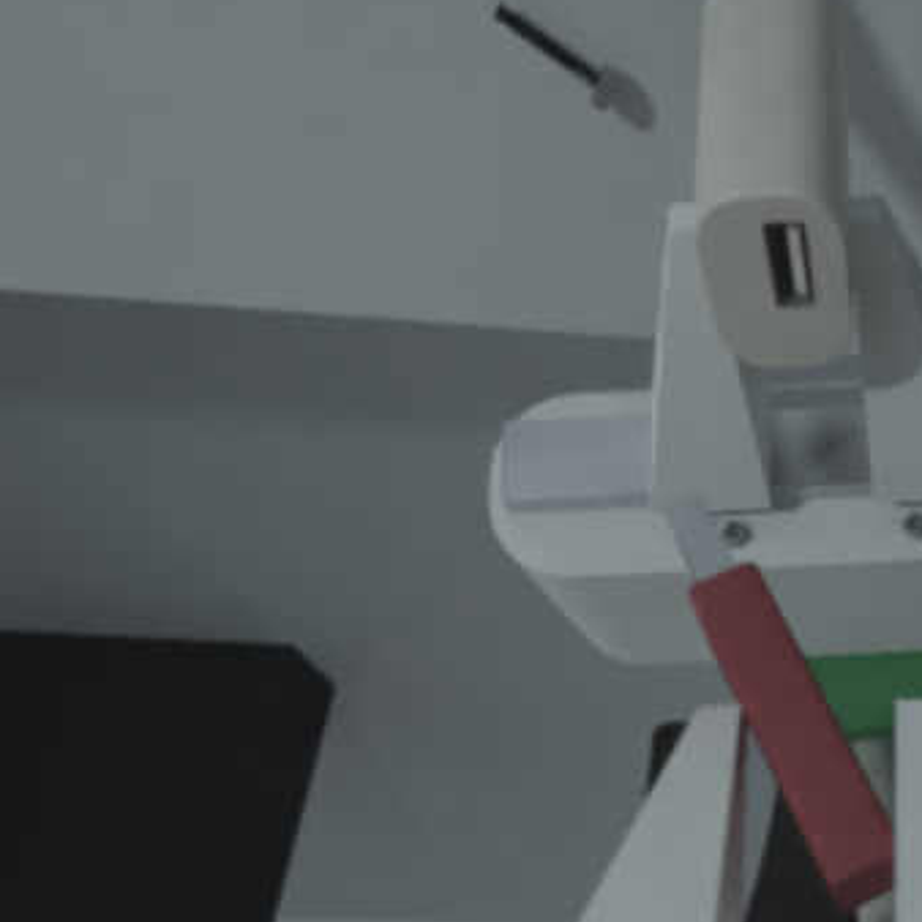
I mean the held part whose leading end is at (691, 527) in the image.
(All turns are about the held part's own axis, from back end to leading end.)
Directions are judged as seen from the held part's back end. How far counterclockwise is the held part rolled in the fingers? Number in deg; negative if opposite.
-2
